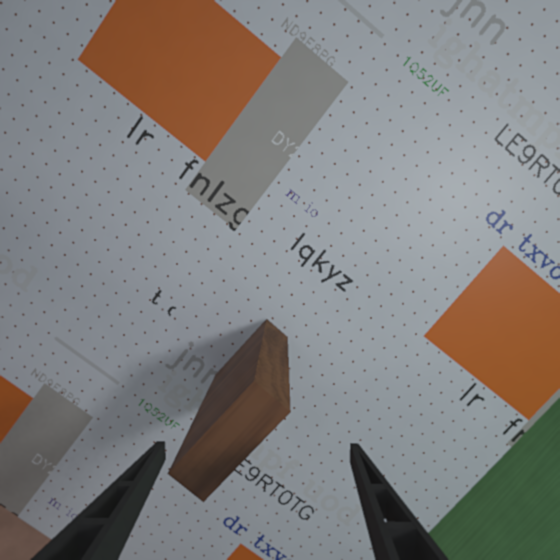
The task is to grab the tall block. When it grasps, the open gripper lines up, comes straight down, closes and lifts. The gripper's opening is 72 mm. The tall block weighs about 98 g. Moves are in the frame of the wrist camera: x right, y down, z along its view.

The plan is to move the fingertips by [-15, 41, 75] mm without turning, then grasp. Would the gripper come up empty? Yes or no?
Yes

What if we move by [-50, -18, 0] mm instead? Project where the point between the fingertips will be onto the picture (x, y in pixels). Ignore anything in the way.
[129, 404]

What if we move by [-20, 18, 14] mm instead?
[213, 477]

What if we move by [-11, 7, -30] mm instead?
[215, 523]

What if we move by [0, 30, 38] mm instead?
[262, 473]

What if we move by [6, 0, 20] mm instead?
[274, 428]

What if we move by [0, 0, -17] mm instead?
[254, 476]

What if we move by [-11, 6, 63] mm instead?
[245, 407]

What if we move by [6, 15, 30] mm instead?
[273, 451]
